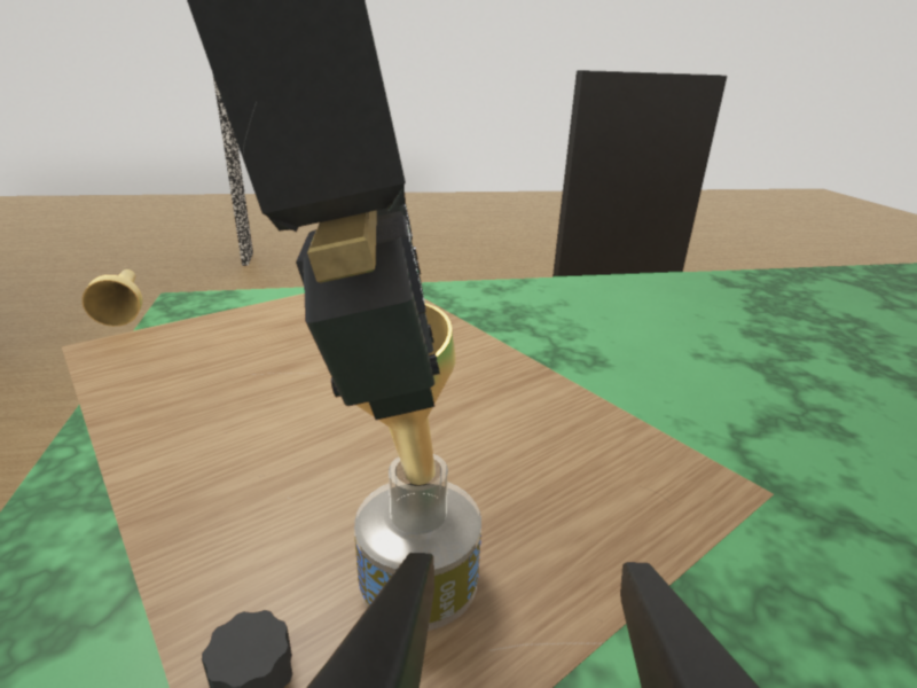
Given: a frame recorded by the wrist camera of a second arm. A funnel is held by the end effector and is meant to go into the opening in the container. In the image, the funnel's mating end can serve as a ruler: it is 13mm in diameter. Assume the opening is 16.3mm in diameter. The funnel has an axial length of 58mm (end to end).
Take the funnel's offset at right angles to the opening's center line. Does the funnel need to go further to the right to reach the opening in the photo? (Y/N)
N
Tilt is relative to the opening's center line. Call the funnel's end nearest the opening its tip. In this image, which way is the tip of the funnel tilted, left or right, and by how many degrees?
Right, 9.1 degrees
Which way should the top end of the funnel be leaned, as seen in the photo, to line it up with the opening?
Right
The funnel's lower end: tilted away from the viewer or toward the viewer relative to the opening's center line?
Away
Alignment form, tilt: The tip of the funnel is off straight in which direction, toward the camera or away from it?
The tip is off straight by 9.8° away from the camera.
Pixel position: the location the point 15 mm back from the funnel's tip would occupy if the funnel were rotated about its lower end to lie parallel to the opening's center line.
x=420, y=436
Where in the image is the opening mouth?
x=418, y=470
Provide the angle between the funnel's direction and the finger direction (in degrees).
10.1
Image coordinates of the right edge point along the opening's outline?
x=441, y=469
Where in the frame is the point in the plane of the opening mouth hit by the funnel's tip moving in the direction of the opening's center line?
x=420, y=475
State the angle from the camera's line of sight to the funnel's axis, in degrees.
40.9
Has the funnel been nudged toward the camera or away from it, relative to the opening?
Toward it
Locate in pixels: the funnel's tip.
x=420, y=472
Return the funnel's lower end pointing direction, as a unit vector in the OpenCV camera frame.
[0.12, 0.79, 0.60]
